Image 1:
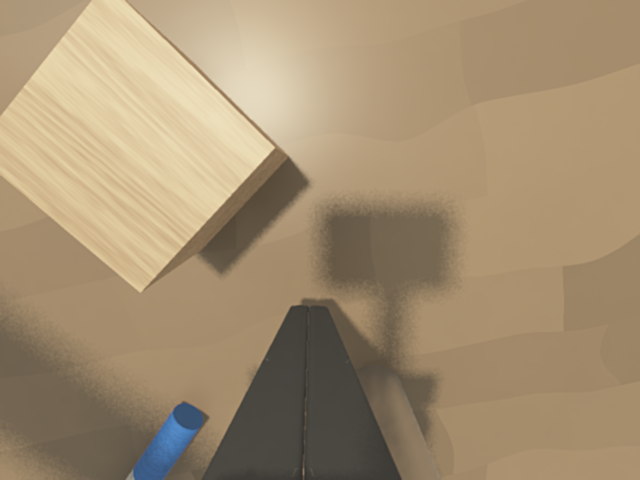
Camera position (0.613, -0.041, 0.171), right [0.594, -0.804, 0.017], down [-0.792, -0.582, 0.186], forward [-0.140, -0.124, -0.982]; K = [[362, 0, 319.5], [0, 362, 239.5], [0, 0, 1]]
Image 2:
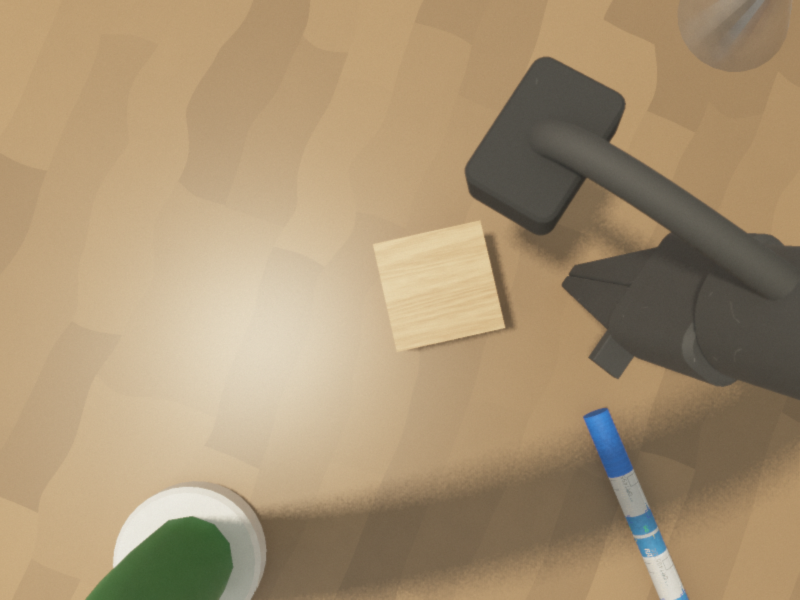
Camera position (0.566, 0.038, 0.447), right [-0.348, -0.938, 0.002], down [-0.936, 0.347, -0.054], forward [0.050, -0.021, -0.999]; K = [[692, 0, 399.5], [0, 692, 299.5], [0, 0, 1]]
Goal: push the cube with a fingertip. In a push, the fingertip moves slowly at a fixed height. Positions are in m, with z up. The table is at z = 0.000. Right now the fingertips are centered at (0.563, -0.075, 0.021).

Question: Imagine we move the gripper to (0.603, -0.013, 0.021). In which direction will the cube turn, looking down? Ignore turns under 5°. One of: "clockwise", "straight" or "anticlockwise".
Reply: anticlockwise

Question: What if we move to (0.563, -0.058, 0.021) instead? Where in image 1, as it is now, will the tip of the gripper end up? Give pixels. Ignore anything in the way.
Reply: (276, 288)

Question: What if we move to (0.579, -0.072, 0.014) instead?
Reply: (325, 274)

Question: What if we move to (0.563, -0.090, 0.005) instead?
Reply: (334, 315)

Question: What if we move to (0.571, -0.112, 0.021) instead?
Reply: (386, 343)

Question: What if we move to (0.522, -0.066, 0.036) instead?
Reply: (231, 388)

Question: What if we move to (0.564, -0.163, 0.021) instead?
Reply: (463, 414)
